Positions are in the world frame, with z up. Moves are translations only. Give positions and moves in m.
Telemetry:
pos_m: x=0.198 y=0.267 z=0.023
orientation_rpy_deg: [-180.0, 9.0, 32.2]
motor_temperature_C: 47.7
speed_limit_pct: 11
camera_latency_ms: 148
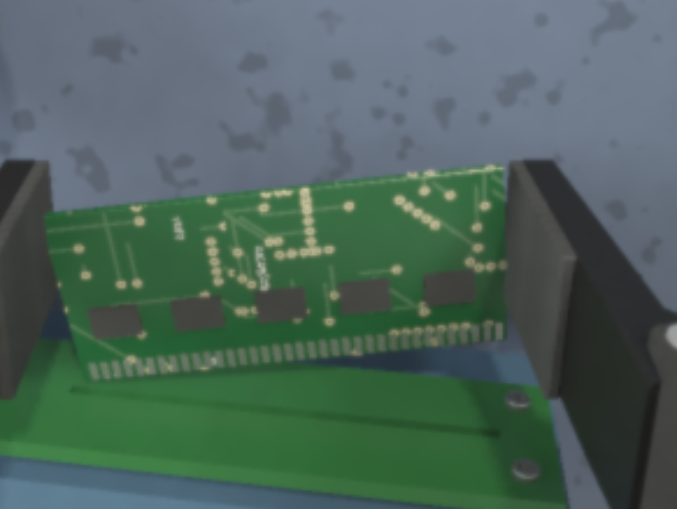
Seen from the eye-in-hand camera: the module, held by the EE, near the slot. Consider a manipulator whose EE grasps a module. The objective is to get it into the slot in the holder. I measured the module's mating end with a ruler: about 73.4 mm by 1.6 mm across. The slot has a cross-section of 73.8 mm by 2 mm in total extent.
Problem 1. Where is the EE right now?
x=0.198 y=0.267 z=0.023
